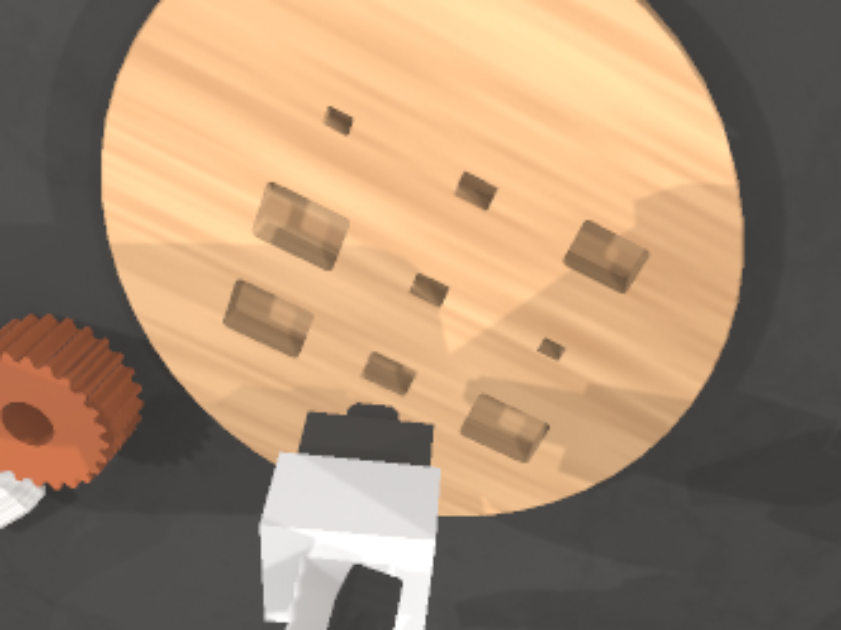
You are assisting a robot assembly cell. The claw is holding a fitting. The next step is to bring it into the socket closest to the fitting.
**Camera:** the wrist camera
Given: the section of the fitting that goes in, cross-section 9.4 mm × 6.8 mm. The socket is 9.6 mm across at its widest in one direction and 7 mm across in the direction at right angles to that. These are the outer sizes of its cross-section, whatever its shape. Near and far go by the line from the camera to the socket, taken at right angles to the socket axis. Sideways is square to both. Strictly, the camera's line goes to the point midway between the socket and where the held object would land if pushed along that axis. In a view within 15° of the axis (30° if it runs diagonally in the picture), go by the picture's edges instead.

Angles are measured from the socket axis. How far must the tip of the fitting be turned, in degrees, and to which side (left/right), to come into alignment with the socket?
9 degrees, right
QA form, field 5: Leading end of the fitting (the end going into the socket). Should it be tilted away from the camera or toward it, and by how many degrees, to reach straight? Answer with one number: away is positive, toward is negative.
2°
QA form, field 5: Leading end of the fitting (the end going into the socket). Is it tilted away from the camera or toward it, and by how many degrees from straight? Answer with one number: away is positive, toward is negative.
-2°
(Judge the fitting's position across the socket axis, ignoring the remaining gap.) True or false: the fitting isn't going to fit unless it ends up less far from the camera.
False
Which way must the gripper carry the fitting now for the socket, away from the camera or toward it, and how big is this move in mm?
Away from the camera, 2.0 mm.
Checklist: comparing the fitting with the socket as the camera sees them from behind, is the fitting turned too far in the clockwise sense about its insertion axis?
No
